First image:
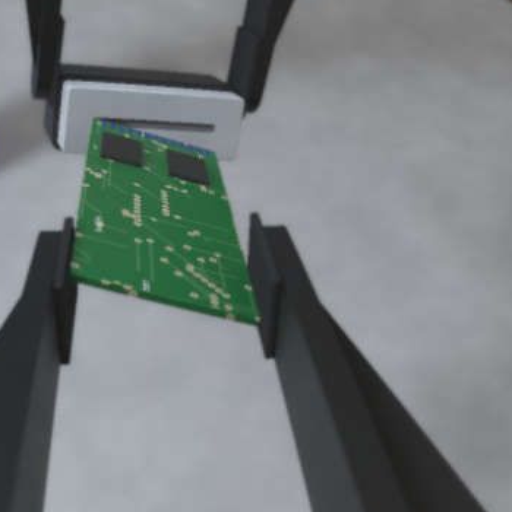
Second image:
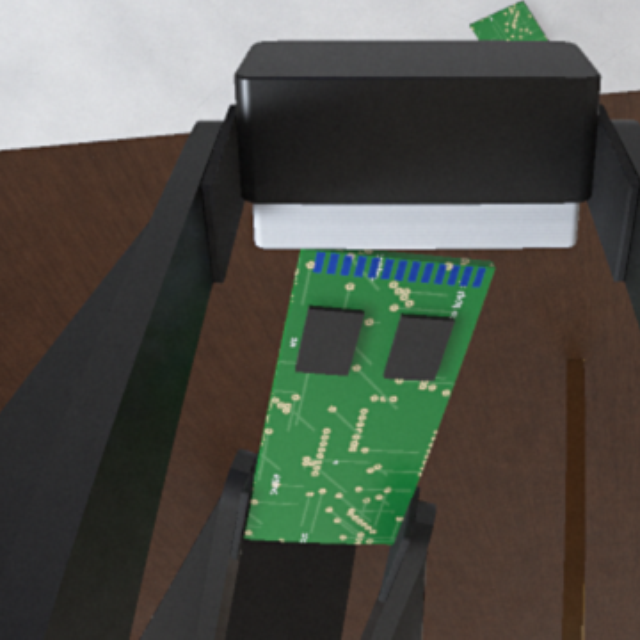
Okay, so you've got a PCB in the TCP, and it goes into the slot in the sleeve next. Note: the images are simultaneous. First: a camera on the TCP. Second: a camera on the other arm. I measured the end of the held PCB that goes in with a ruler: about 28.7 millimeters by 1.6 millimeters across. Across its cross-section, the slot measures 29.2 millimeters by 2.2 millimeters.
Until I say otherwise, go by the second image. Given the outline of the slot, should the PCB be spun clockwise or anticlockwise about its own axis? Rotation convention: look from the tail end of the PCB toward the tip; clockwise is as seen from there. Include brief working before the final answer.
Across its tip, its midline runs from (302, 244) to (494, 263)
Matched to the slot, that would run from (303, 235) to (497, 272)
So it's rolled about 9° clockwise
Answer: Anticlockwise

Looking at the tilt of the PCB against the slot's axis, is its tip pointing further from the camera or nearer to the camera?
Nearer

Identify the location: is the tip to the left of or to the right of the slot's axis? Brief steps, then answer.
Tip at (401, 254), slot at (415, 223)
Gap along the axis ≈ 5.7 mm
Pushed straight in, it lands at (401, 218)
Its miss has a component of 13.9 px to the left
Scale that way ≈ 7.14 px/mm
Offset = 13.9 / 7.14 = 1.9 mm
Answer: Left

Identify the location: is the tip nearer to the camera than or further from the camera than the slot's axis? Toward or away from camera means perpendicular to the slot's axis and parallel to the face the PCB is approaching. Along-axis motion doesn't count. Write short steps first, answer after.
The second image: tip at (401, 254), slot at (415, 223)
The first image: tip at (153, 137), slot at (155, 125)
Let g be the gap along the axis, d the offset away from the second image's camera, and s the offset to the right in the second image
s ≈ -1.9 mm
In the second image it looks 4.5 mm out along the axis: 0.9 g - 0.43 d = 4.5
In the first image it looks 2.4 mm across the axis (down is positive): 0.78 d - 0.62 s = 2.4
Solving: g = 5.7 mm, d = 1.6 mm
Answer: Further

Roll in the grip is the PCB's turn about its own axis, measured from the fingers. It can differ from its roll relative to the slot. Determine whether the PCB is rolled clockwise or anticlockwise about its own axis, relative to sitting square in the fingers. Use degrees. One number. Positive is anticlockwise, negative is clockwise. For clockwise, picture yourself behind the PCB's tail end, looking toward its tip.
-18

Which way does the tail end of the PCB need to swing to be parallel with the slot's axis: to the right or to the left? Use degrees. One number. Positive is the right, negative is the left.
13

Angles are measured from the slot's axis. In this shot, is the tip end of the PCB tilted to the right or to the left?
It's tilted to the right.
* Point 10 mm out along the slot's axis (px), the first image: (167, 135)
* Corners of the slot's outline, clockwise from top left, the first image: (94, 116), (215, 124), (214, 133), (93, 126)
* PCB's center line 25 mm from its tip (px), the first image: (157, 181)
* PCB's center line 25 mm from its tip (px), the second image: (365, 380)
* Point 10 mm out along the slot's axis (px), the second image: (414, 286)
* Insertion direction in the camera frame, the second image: [0.00, -0.95, -0.31]
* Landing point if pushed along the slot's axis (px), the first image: (147, 131)
